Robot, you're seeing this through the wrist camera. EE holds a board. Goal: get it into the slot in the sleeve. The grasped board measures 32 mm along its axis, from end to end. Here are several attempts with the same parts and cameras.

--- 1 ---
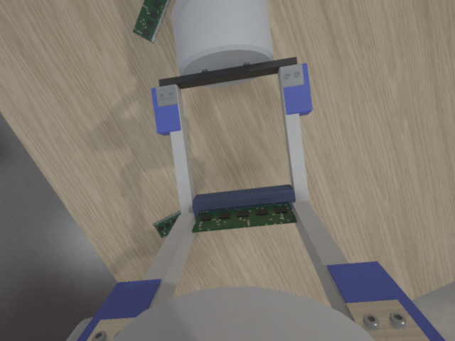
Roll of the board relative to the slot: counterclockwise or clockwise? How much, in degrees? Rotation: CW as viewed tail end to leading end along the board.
0 deg
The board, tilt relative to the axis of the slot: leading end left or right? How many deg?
0 deg
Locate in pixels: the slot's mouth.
(243, 207)
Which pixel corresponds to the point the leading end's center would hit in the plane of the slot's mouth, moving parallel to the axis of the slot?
(243, 207)
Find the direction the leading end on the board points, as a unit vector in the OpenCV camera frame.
[0.05, -0.27, 0.96]

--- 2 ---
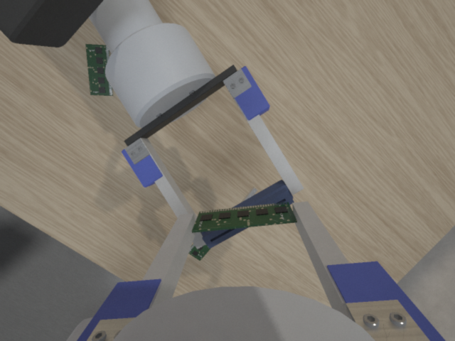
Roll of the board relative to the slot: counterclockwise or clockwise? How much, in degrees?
24 deg clockwise
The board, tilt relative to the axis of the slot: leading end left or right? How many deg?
3 deg right
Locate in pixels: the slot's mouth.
(247, 220)
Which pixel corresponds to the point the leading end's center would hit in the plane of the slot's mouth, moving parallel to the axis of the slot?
(243, 206)
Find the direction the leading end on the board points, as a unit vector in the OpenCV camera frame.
[0.05, -0.27, 0.96]

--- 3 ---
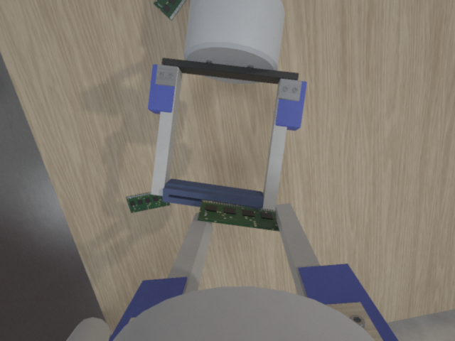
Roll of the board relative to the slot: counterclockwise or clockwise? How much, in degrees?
2 deg clockwise
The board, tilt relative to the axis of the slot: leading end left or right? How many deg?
5 deg left
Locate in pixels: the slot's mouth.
(211, 202)
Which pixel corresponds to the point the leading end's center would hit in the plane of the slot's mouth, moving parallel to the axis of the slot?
(246, 205)
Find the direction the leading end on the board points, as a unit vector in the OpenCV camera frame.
[-0.02, -0.28, 0.96]

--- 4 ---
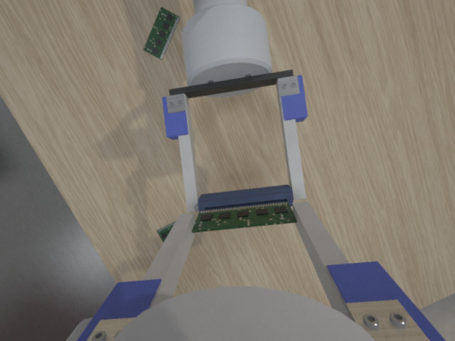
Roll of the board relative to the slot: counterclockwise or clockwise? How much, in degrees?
0 deg
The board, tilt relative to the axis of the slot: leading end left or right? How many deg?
0 deg
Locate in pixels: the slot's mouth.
(245, 204)
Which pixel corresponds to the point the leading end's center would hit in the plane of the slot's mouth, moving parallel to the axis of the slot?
(243, 201)
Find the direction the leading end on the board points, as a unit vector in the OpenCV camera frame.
[0.05, -0.27, 0.96]
